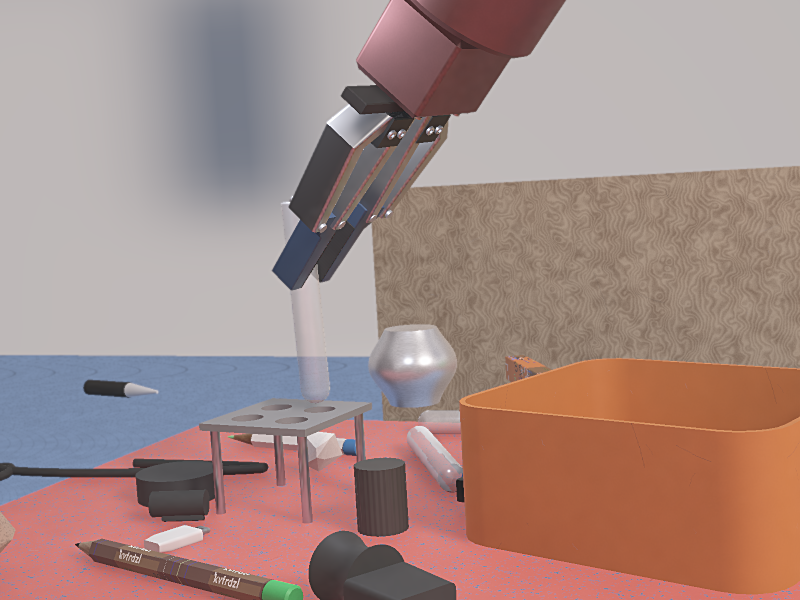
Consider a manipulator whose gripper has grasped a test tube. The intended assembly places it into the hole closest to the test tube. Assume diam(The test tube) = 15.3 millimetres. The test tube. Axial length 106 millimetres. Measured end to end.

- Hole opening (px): [319, 409]
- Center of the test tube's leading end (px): [316, 402]
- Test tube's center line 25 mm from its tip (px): [312, 356]
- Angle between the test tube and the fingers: 42 deg
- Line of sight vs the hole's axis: 79 deg
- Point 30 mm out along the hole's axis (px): [315, 352]
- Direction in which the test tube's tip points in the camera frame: [0.09, 0.98, 0.15]
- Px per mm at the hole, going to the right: 1.9
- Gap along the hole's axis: 3 mm
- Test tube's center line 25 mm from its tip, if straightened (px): [313, 355]
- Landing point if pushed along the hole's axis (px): [317, 407]
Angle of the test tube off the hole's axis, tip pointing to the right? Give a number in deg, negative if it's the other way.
+2
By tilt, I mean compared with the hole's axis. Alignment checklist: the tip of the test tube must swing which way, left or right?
left
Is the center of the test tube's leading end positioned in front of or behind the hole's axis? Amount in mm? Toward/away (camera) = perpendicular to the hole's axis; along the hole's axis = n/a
Can't tell exactly from this view: somewhere between 4 mm in front and 8 mm behind. I'd look again from closer, or from another side.
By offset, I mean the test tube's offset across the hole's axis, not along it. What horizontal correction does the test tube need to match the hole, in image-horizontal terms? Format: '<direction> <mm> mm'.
right 1 mm
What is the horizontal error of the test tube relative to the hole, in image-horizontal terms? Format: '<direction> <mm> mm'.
left 1 mm
